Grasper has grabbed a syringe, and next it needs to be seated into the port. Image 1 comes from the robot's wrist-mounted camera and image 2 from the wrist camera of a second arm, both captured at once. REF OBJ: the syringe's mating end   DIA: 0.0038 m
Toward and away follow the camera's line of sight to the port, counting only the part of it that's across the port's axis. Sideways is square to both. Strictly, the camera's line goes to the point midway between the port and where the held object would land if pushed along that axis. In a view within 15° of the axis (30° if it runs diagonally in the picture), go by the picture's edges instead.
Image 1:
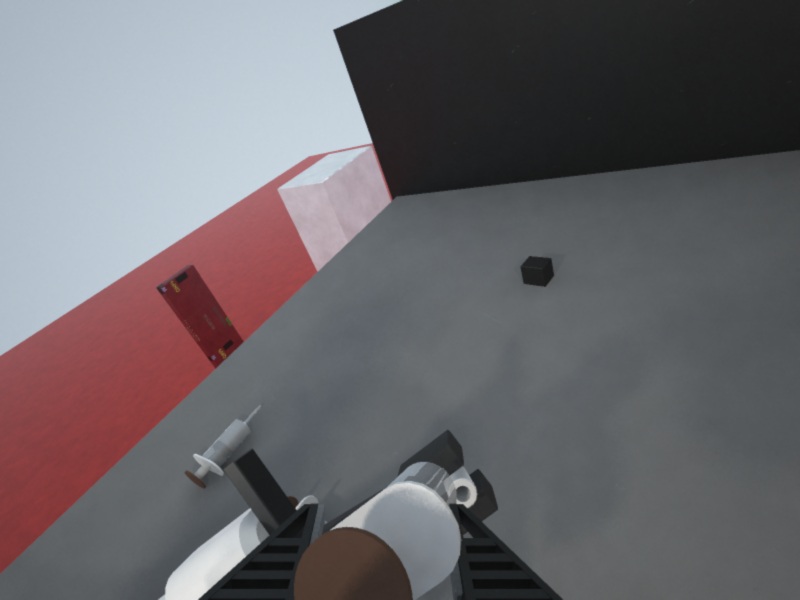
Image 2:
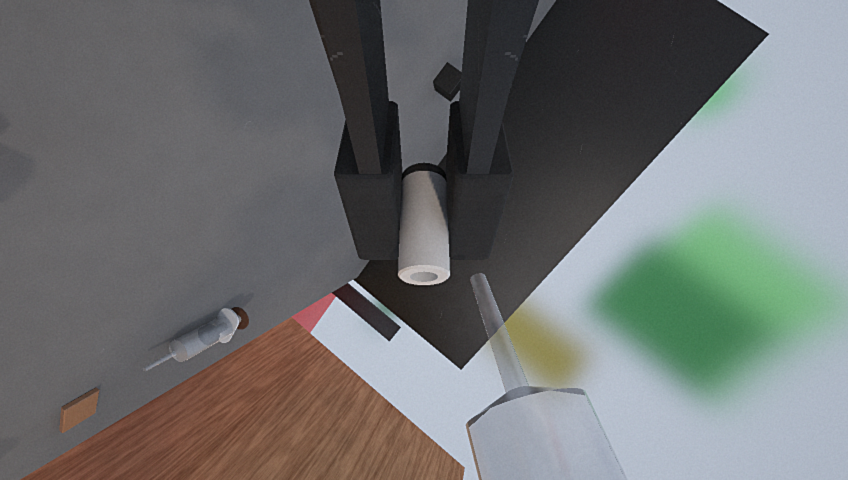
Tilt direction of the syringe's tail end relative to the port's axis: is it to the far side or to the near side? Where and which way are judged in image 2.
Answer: Near side

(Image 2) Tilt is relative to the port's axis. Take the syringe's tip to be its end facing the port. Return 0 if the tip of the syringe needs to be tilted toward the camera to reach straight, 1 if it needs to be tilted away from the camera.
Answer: 0

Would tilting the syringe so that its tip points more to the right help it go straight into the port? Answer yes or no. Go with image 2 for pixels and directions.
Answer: yes

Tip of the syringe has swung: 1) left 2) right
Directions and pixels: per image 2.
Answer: 1

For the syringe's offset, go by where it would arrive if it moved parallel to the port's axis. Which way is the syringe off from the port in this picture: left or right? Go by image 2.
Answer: right

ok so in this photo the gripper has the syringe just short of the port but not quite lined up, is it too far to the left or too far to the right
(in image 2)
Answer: too far to the right
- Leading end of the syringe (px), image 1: (442, 472)
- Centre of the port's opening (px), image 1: (462, 493)
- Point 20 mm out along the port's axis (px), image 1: (472, 515)
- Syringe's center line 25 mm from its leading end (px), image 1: (426, 494)
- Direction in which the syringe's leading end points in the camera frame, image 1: [0.30, 0.12, 0.95]
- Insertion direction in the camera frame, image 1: [0.00, 0.11, 0.99]
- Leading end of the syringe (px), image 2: (477, 277)
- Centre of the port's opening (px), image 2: (423, 276)
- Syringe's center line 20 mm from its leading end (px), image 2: (514, 380)
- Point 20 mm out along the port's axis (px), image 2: (423, 385)
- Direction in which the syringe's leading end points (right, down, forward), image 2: [-0.19, -0.74, 0.64]
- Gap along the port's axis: 0.6 mm
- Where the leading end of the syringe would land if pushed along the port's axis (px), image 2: (477, 274)
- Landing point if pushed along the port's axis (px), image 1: (442, 471)

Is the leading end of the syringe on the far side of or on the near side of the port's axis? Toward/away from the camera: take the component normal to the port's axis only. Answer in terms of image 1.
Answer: Near side

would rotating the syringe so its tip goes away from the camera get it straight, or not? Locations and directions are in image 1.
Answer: no

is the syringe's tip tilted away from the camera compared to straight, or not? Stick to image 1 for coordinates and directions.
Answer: yes

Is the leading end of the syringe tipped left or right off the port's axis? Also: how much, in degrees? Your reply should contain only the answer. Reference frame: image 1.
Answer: Right, 16°

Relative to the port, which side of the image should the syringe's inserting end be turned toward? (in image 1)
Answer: Left
